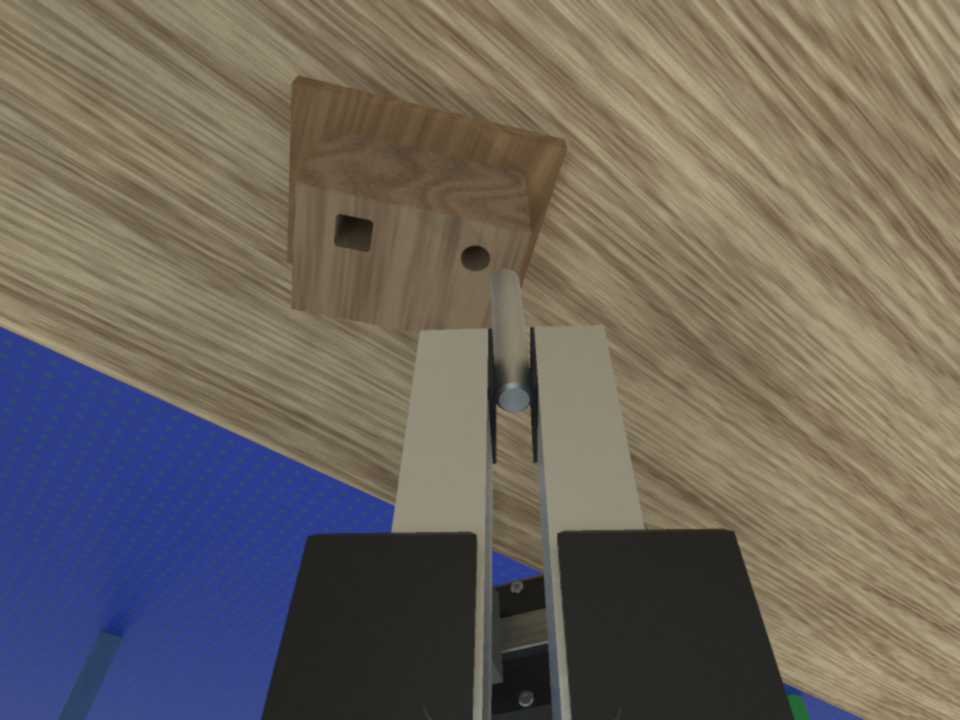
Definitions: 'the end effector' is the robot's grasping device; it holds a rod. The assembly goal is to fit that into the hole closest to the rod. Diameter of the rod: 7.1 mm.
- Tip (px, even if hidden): (504, 280)
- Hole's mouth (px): (475, 258)
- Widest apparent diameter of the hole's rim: 30 px
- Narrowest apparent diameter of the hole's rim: 26 px
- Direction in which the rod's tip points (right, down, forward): [0.00, -0.59, 0.81]
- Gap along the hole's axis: 4.8 mm
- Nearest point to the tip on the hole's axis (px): (475, 268)
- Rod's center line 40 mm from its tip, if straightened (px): (508, 391)
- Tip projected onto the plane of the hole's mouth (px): (504, 269)
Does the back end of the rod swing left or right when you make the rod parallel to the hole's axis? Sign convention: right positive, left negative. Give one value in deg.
-1
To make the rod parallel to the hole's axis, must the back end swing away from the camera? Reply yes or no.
Yes
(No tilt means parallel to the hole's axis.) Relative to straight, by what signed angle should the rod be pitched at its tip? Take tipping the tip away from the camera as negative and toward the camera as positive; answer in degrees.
+5°
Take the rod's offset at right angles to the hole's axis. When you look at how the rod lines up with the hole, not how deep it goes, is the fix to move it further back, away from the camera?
No
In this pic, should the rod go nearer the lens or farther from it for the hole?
Nearer
